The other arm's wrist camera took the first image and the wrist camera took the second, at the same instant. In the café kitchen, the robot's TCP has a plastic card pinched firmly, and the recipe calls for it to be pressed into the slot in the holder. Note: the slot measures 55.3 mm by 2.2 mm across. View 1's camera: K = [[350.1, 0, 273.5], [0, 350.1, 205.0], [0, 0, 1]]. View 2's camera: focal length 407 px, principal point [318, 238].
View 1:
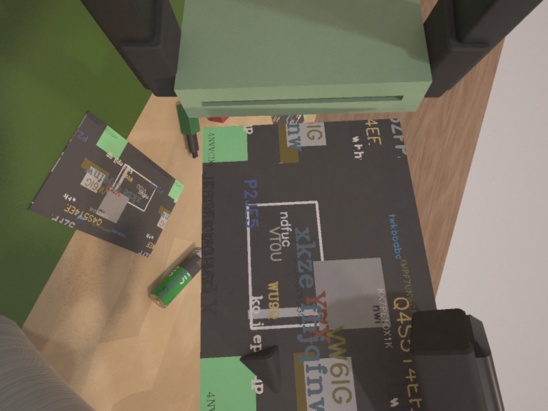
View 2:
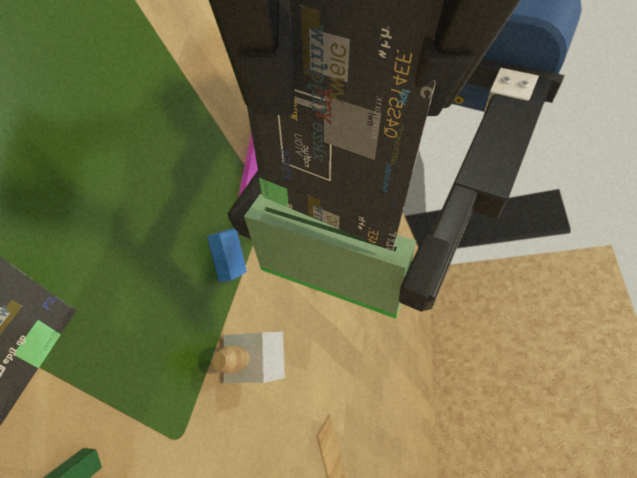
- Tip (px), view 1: [301, 123]
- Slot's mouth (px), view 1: [299, 101]
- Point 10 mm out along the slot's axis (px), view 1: [300, 133]
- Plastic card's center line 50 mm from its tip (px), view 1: [319, 313]
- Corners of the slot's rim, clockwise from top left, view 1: [200, 101], [403, 95], [400, 100], [202, 106]
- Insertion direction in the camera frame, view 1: [0.01, -0.95, 0.32]
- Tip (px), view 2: [324, 222]
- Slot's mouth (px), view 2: [326, 227]
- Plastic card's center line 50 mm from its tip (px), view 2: [326, 106]
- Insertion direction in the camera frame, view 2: [0.06, 0.61, 0.79]
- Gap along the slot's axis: 6 mm
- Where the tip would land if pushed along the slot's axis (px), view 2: [325, 232]
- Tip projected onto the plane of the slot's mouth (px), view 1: [301, 105]

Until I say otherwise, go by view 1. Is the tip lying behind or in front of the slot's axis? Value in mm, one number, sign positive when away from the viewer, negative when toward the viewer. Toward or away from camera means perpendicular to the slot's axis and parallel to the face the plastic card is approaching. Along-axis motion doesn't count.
2

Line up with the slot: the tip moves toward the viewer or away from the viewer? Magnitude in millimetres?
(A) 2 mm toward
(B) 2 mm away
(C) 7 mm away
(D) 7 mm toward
A

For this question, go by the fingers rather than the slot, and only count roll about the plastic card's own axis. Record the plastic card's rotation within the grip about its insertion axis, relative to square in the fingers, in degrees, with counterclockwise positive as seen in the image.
-28°

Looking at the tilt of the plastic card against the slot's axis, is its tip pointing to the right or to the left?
Left

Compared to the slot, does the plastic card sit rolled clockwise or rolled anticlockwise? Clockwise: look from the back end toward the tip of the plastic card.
Clockwise

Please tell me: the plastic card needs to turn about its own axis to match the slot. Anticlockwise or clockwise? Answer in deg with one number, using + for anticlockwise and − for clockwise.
4

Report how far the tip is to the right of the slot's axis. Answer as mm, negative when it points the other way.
0
